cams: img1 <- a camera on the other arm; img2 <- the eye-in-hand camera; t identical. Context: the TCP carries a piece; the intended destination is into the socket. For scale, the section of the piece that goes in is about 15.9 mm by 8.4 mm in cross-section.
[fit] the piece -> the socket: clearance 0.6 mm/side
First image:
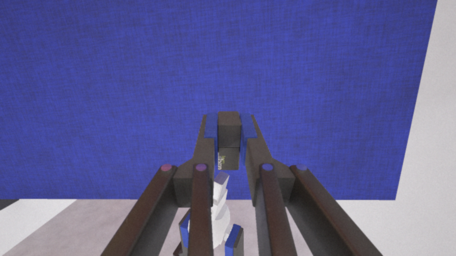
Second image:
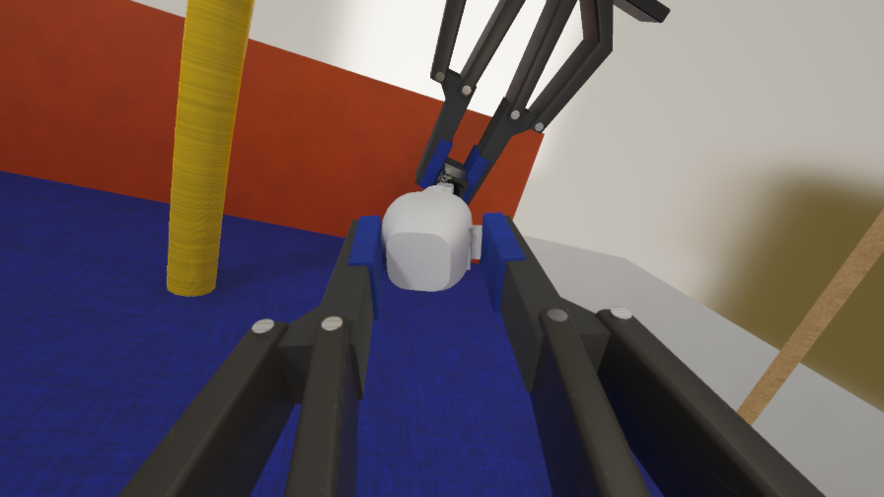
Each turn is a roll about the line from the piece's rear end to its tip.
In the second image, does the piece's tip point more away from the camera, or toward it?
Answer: Away
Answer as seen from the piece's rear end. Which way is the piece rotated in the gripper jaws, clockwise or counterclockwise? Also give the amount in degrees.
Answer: Clockwise, 1°
